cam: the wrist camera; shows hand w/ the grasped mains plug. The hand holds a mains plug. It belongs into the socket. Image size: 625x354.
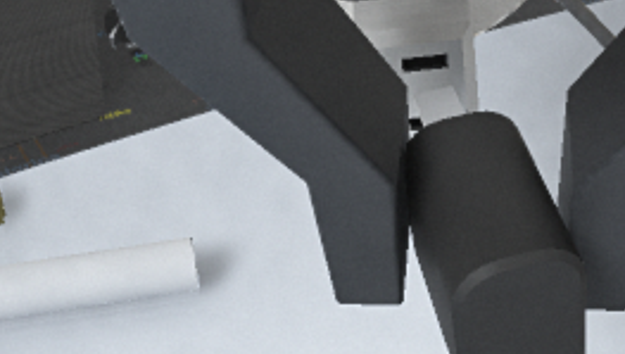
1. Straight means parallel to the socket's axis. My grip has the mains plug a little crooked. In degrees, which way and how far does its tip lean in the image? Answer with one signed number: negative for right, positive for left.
9°
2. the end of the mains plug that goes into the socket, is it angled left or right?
left
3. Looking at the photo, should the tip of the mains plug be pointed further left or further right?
It should be pointed further right.
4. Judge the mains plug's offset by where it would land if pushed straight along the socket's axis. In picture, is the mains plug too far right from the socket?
Yes
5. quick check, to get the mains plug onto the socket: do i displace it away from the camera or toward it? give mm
away from the camera, 1.5 mm
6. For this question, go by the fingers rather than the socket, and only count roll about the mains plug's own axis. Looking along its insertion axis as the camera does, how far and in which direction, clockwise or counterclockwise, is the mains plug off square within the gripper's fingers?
It's 5° counterclockwise off square in the fingers.
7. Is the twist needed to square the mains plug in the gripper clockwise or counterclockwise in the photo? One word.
clockwise
